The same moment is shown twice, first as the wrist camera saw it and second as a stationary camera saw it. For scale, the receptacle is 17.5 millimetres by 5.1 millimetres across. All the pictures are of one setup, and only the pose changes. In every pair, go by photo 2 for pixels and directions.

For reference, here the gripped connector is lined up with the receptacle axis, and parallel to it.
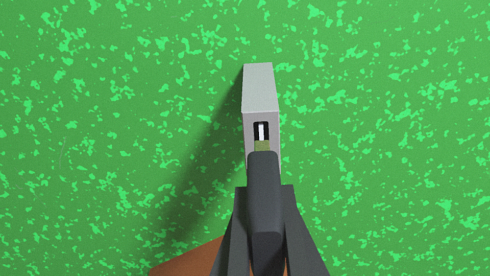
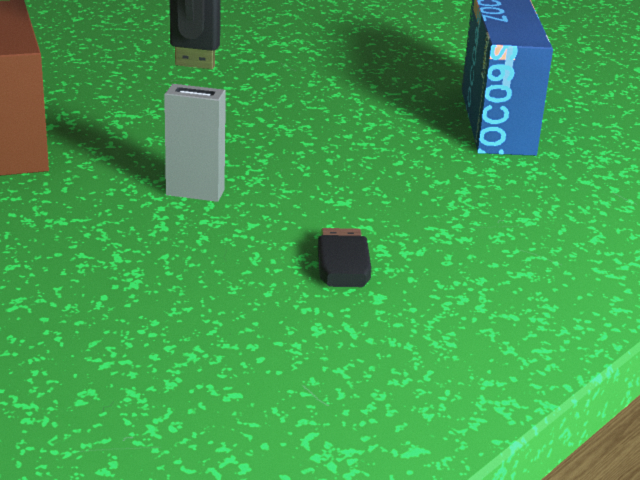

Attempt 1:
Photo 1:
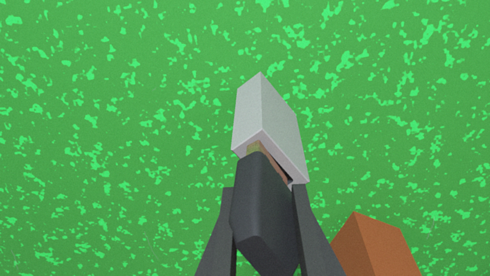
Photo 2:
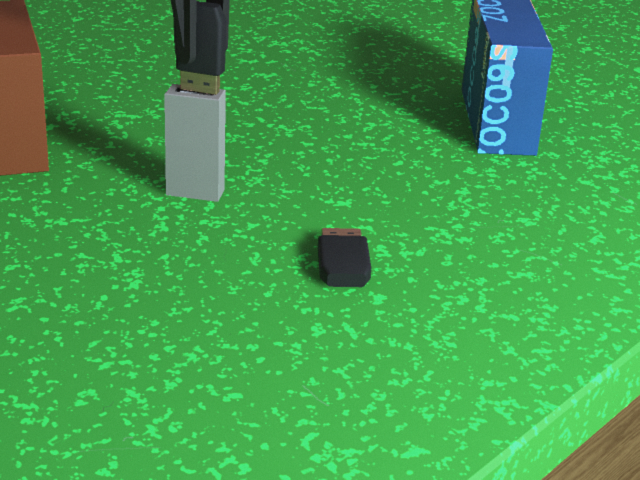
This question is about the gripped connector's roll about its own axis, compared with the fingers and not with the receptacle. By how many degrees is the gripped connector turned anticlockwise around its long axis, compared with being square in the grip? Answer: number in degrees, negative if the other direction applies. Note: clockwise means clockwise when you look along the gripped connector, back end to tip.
29
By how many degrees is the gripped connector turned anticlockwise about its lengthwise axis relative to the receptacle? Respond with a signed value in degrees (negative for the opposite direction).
-6
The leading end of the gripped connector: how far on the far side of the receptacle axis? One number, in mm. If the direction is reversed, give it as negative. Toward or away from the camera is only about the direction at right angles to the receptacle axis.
-0.8
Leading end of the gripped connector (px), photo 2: [200, 90]
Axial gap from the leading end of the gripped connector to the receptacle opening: 0.8 mm
